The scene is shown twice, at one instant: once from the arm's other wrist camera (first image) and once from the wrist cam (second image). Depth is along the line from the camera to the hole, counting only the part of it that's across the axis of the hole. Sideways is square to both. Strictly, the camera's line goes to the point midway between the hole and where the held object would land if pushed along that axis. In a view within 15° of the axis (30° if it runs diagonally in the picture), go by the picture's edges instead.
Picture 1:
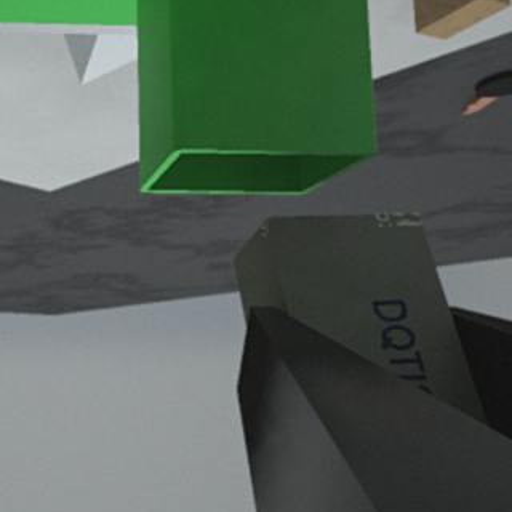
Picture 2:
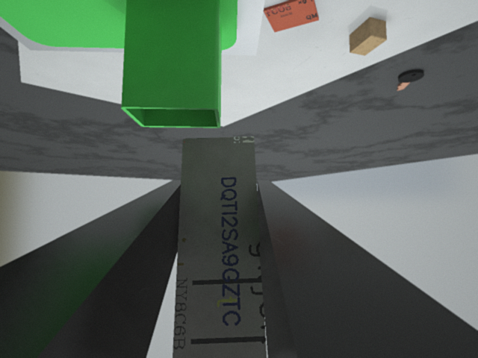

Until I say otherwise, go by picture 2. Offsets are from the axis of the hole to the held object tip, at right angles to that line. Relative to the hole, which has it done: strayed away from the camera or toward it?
away
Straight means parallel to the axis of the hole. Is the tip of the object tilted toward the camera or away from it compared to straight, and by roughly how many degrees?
Away from the camera, 16°
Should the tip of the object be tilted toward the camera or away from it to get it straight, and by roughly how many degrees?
Toward the camera, 16°
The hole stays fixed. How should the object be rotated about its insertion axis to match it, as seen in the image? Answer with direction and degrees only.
clockwise 2 degrees
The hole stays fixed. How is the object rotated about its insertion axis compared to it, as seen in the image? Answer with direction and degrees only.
counterclockwise 2 degrees
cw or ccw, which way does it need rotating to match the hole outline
cw
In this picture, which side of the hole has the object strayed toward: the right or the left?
It has strayed toward the right.
